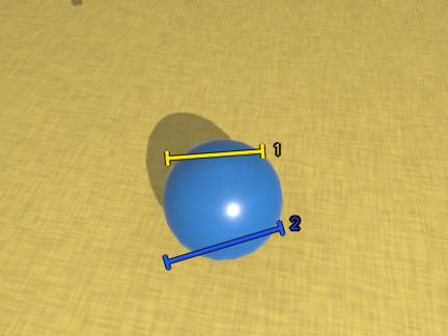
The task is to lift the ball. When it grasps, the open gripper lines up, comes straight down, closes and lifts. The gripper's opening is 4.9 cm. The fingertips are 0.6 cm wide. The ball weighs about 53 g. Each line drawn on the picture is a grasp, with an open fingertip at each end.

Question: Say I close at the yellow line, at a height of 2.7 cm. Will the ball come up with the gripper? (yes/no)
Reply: no
